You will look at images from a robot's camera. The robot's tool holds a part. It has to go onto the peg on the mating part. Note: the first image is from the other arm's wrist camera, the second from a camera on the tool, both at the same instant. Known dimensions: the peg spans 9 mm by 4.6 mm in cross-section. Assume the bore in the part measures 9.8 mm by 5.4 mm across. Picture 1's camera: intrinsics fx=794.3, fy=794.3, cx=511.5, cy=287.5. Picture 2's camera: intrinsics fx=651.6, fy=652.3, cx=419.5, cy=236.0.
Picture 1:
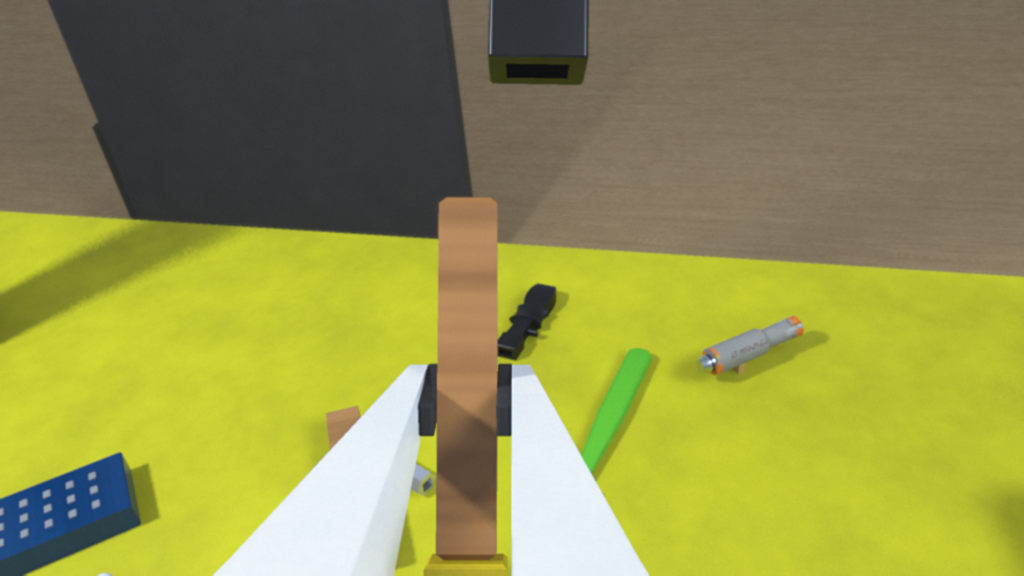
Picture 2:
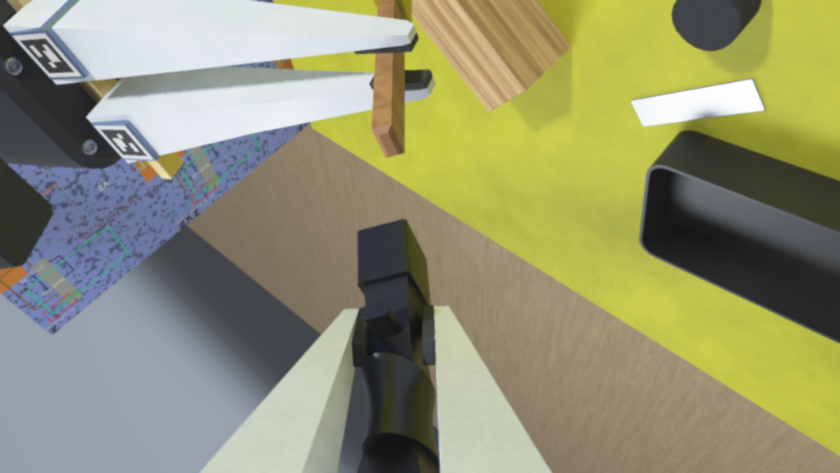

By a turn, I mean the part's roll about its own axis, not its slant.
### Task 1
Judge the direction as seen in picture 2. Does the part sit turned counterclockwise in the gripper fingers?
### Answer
yes
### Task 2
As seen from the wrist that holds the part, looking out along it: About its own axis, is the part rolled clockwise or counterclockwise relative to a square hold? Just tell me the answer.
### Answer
counterclockwise
